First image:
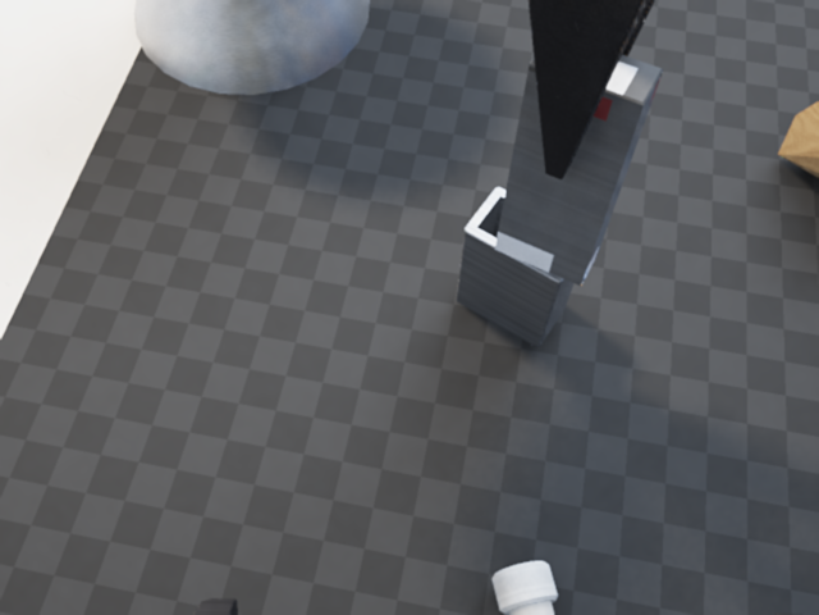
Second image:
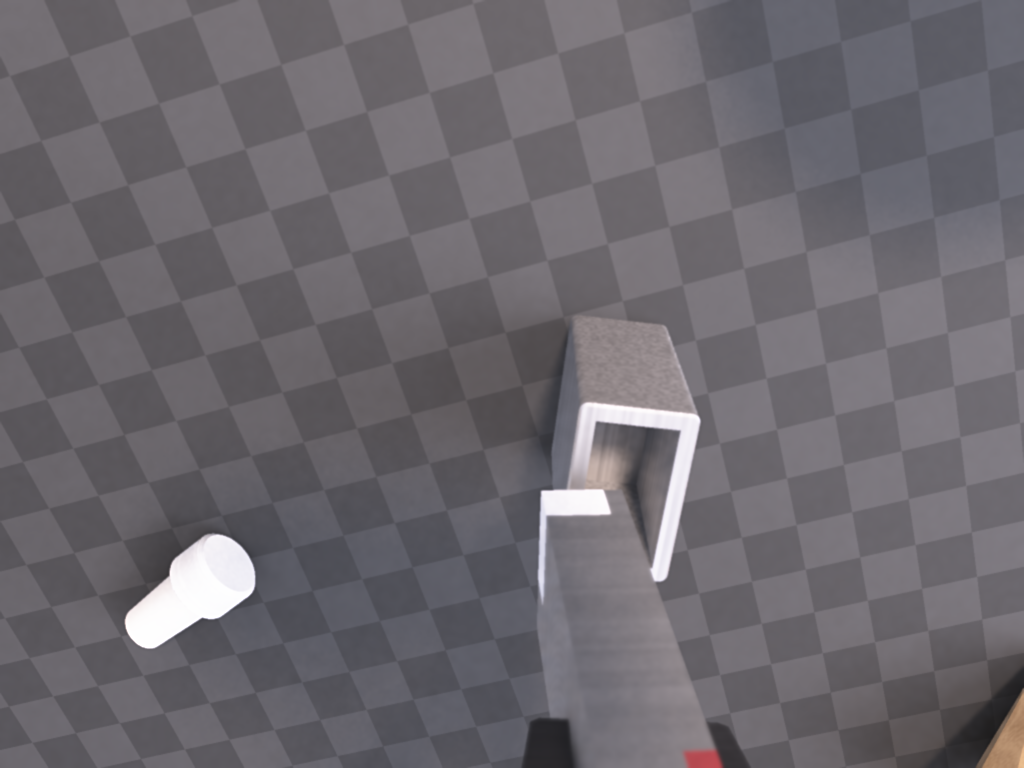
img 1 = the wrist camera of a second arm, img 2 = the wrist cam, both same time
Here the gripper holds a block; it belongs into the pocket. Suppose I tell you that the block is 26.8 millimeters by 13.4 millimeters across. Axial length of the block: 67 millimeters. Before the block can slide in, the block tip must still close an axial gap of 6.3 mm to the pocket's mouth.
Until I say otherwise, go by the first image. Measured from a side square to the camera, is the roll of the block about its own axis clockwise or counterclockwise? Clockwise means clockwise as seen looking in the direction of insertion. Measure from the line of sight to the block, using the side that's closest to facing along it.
Clockwise
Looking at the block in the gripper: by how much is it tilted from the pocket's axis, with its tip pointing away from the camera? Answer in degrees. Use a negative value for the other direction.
-5
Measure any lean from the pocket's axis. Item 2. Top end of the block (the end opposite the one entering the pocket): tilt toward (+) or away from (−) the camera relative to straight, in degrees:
-5°
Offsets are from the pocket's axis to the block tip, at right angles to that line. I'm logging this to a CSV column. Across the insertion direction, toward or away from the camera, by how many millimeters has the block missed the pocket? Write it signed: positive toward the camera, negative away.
10
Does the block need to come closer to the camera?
No.
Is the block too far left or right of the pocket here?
right
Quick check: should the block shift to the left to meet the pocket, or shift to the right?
It should shift to the left.
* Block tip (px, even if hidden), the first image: [546, 252]
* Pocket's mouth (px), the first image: [527, 232]
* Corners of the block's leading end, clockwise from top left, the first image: [514, 221], [595, 255], [579, 285], [496, 249]
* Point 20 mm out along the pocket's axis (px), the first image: [537, 192]
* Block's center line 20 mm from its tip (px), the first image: [558, 206]
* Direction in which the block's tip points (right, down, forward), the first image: [-0.03, 0.55, 0.83]
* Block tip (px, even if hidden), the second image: [577, 558]
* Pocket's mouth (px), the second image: [625, 497]
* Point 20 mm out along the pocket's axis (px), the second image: [636, 563]
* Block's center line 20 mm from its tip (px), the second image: [595, 630]
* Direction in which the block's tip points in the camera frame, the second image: [-0.07, -0.38, 0.92]
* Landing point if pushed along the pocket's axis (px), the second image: [576, 537]
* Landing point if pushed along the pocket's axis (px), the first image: [542, 263]
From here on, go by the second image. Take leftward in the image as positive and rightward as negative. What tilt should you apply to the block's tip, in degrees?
-5°
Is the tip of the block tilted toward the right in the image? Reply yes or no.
no
